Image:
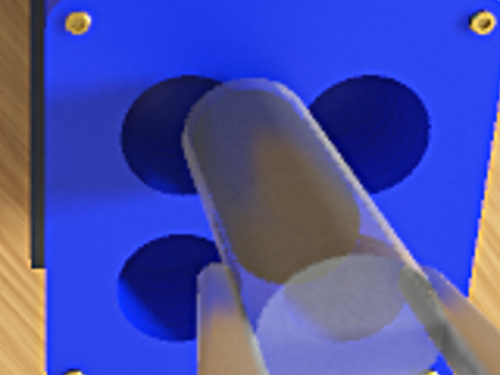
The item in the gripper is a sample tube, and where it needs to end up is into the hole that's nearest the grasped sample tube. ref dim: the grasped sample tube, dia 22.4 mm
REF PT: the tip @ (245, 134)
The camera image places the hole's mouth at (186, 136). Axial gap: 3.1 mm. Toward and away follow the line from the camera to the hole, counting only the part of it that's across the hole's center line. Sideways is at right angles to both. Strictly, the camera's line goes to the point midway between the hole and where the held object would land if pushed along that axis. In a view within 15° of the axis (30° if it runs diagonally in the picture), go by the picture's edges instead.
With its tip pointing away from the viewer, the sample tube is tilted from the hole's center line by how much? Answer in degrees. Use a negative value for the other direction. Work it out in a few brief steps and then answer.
Tip at (245, 134)
30 mm back along its center line: (298, 236)
If it were straight, that would be at (296, 231)
The difference has a component of 4.9 px away from the viewer
At about 6.19 px/mm, that's 4.9 / 6.19 = 0.8 mm
Its tail end leans asin(0.8 / 30) = 2° that way, so its tip points toward the viewer
Final answer: -2

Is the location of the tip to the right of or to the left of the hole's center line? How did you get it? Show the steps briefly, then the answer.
Tip at (245, 134), hole at (186, 136)
Gap along the axis ≈ 3.1 mm
Pushed straight in, it lands at (241, 126)
Its miss has a component of 54.3 px to the right
Scale that way ≈ 5.61 px/mm
Offset = 54.3 / 5.61 = 9.7 mm
Final answer: Right
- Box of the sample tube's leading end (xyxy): [188, 81, 302, 184]
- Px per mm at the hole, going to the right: 5.6
